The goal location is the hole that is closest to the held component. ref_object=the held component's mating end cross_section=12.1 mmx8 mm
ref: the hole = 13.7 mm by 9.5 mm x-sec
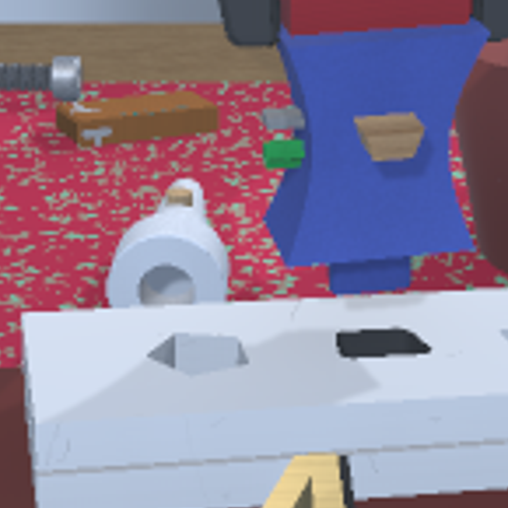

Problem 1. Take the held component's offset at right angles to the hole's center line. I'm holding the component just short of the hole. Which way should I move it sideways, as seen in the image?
Right.
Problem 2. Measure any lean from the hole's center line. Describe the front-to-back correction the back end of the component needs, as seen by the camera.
Leaning away from the camera
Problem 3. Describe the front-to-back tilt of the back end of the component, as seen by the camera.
Leaning toward the camera
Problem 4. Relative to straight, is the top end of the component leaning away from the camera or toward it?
It leans 6 degrees toward the camera.
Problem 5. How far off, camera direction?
8 mm too far from the camera.
